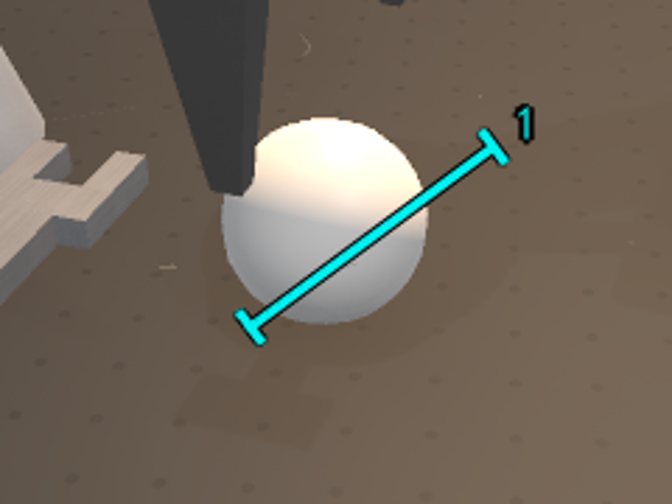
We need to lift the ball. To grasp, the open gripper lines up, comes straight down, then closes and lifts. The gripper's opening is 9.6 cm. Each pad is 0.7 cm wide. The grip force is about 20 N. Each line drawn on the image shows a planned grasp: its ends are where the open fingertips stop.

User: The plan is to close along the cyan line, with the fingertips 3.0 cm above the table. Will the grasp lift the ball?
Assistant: No.
